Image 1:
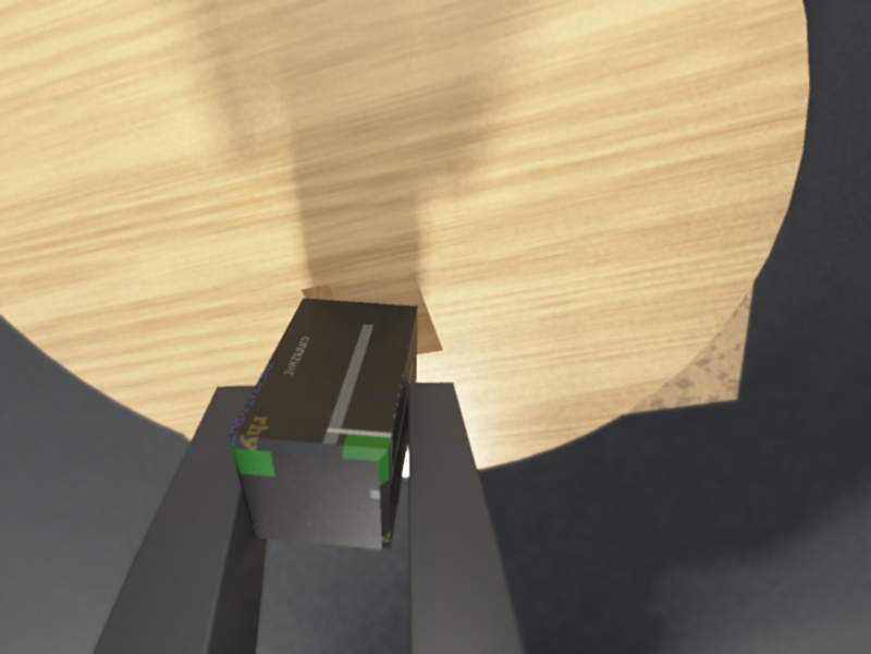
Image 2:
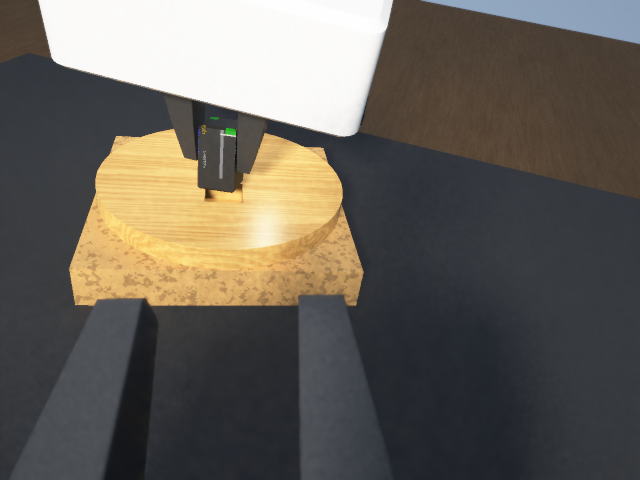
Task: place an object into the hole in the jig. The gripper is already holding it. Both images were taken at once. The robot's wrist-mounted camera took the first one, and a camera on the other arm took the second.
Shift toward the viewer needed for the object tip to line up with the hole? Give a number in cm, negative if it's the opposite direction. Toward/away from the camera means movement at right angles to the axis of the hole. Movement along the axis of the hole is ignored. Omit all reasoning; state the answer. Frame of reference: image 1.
+0.1
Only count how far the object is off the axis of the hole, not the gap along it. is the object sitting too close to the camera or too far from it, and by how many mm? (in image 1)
too far from the camera, 1 mm
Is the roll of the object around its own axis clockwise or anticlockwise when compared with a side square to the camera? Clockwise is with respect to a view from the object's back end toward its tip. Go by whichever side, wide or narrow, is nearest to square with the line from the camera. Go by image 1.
anticlockwise
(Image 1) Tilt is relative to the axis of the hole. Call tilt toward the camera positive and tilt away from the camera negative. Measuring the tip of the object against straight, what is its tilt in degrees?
-8°
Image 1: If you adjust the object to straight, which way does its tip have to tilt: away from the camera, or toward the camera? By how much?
Toward the camera, 8 degrees
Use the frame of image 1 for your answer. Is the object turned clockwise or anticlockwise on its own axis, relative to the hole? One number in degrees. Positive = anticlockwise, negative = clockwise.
-17
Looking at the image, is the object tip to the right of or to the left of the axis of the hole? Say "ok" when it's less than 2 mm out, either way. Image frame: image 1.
ok
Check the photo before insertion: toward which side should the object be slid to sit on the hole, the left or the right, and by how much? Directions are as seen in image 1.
The right, 1 mm
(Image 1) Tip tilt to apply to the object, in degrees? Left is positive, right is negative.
+4°
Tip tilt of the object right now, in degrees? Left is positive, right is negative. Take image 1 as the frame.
-4°
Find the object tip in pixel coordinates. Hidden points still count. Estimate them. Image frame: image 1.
(363, 345)
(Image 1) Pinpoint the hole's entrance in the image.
(375, 321)
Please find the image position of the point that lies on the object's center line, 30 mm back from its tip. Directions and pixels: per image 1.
(315, 493)
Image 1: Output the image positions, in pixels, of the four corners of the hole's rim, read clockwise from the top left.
(300, 289), (411, 267), (443, 350), (344, 366)
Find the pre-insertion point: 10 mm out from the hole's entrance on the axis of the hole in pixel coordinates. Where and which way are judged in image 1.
(367, 365)
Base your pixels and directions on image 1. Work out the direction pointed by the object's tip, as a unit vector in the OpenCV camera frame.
[0.08, -0.56, 0.82]
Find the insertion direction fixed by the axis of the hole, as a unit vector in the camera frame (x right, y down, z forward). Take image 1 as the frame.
[0.04, -0.69, 0.73]
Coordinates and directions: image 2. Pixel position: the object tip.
(220, 185)
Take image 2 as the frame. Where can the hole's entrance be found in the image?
(224, 192)
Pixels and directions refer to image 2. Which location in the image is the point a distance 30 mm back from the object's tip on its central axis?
(222, 125)
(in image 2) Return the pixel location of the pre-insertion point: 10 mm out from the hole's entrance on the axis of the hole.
(224, 174)
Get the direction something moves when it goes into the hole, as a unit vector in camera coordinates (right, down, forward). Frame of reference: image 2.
[-0.13, 0.81, 0.57]
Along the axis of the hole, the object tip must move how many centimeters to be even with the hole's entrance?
0.5 cm
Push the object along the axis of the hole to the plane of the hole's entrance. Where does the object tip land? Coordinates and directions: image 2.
(220, 193)
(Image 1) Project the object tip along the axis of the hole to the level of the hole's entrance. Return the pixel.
(367, 326)
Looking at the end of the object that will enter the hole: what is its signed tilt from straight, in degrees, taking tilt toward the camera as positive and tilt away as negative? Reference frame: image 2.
9°
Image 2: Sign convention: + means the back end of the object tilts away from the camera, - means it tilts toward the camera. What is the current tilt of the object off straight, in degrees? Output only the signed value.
+9
